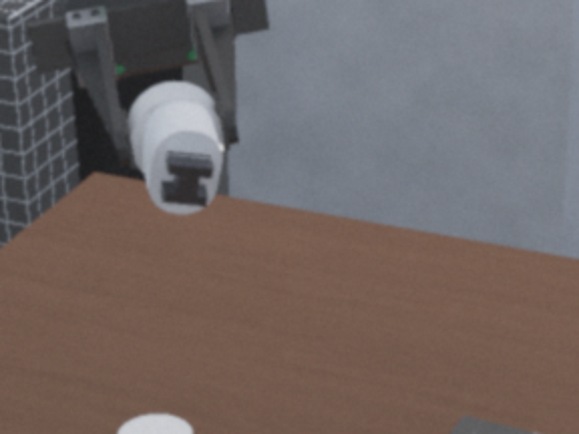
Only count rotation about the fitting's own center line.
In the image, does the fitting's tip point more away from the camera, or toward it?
toward

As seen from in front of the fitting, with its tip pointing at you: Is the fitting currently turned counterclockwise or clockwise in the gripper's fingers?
clockwise
